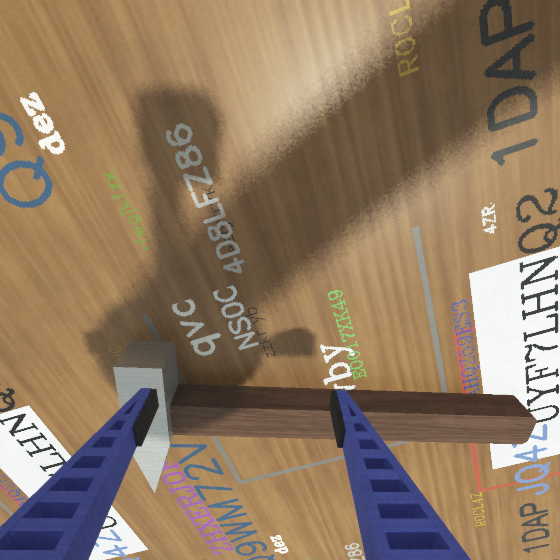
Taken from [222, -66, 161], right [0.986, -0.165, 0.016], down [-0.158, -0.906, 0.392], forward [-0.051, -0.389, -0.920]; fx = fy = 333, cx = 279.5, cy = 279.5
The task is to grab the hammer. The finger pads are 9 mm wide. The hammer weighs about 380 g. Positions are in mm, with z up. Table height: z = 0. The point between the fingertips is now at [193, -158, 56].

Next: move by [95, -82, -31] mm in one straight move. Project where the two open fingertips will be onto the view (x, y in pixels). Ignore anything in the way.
[382, 444] and [502, 445]

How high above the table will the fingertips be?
24 mm

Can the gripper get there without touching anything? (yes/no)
yes
